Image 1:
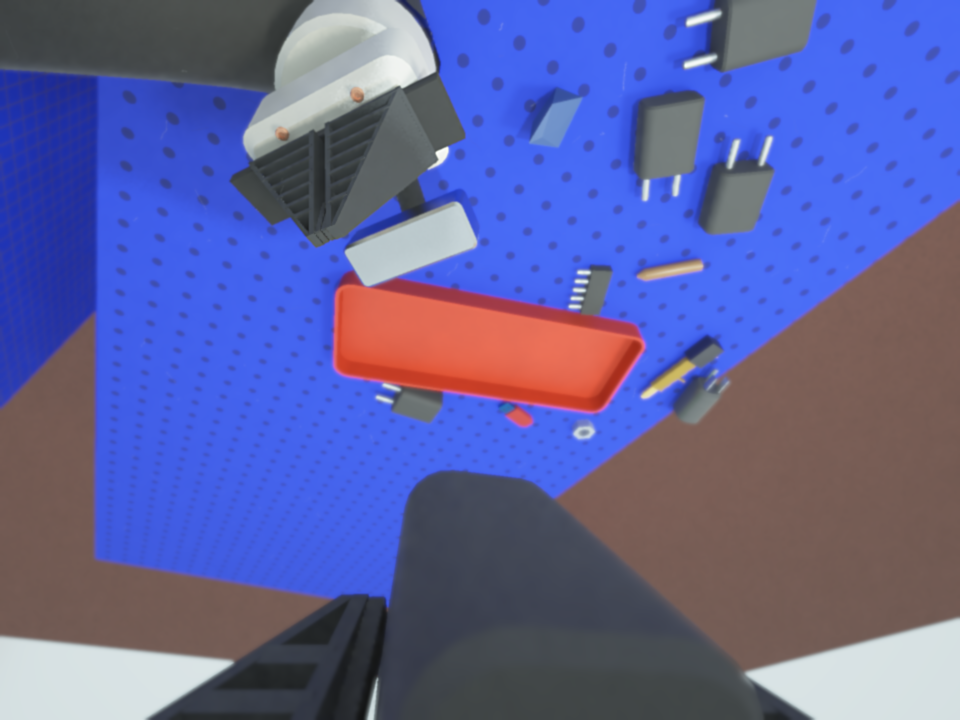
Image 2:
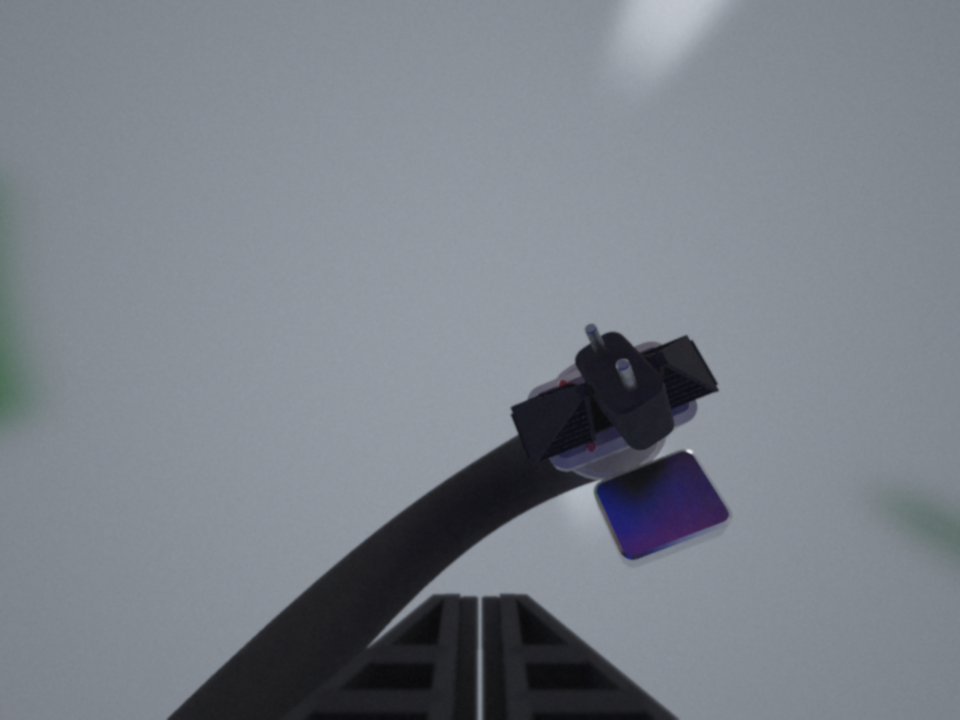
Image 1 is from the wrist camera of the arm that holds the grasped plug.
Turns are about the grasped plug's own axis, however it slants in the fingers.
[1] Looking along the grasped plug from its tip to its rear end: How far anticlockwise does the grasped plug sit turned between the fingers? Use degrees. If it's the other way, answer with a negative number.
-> 8.8
